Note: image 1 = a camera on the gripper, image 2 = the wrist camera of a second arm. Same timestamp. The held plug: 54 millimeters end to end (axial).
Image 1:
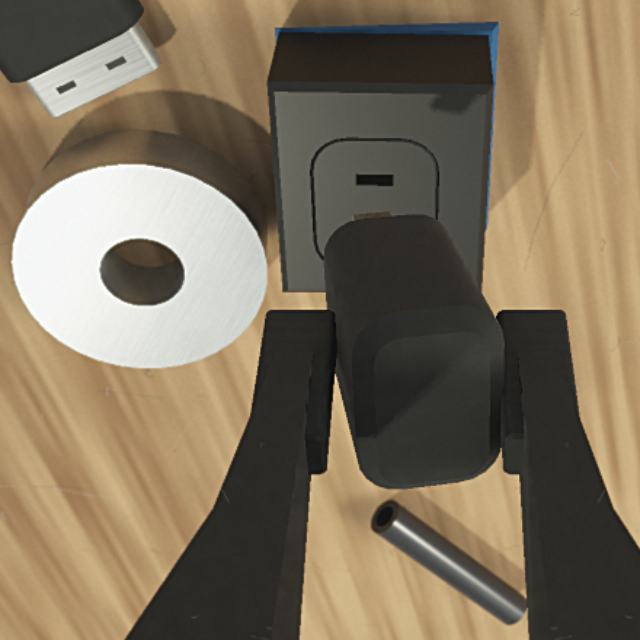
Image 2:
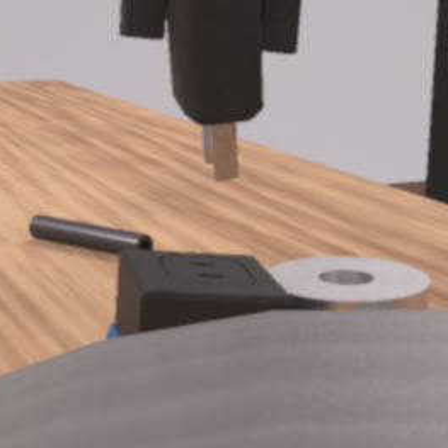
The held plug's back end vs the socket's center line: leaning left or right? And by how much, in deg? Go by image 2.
8.1° left
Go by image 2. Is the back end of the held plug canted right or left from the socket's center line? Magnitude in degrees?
8.1° left
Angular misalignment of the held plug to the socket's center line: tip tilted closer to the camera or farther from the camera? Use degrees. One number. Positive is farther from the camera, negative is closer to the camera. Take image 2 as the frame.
13.0
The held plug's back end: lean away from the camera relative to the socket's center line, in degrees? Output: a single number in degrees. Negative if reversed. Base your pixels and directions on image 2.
-13.0
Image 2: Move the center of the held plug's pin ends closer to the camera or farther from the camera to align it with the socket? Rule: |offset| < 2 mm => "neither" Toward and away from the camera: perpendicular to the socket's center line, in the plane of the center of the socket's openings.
farther
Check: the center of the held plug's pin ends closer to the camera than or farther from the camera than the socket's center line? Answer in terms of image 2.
closer
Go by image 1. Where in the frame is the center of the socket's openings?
(375, 207)
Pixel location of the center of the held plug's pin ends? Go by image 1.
(372, 250)
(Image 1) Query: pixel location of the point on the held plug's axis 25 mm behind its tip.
(396, 314)
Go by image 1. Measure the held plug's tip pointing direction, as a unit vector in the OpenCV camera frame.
[-0.19, -0.44, 0.88]
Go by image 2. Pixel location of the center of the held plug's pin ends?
(221, 170)
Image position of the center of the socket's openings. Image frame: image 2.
(206, 269)
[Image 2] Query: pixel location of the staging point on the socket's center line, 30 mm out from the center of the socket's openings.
(216, 163)
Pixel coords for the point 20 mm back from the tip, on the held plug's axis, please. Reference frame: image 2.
(216, 95)
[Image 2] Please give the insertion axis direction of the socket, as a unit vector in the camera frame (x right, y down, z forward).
[-0.11, 0.93, 0.36]
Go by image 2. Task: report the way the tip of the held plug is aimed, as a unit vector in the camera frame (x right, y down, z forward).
[0.02, 0.82, 0.57]
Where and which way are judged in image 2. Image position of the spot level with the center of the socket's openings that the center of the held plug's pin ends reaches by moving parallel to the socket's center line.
(211, 279)
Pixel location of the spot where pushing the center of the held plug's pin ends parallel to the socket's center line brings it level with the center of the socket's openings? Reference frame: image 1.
(377, 163)
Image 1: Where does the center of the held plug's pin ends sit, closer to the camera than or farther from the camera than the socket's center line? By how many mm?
10.1 mm closer
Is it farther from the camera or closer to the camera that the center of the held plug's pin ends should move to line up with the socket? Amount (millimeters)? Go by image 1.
10.1 mm farther
